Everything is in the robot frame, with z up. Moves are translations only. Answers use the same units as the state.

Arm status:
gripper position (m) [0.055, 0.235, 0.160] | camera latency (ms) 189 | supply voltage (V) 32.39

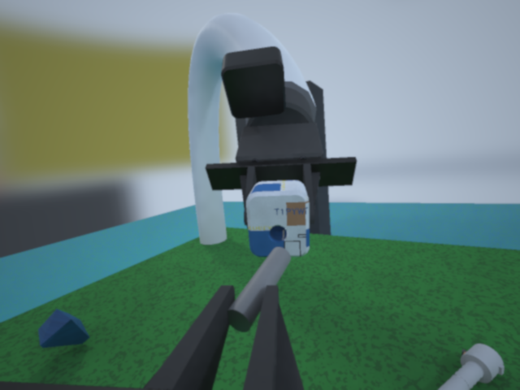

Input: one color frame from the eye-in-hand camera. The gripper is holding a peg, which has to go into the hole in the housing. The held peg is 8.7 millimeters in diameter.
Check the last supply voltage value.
32.39 V
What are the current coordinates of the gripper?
[0.055, 0.235, 0.160]
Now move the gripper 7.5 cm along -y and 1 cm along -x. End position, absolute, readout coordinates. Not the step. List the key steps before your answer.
Now at [0.055, 0.235, 0.160]
Move by [-0.010, -0.075, 0.000]
x: 0.055 - 0.010 = 0.045
y: 0.235 - 0.075 = 0.160
z: 0.160 + 0.000 = 0.160
=> [0.045, 0.160, 0.160]
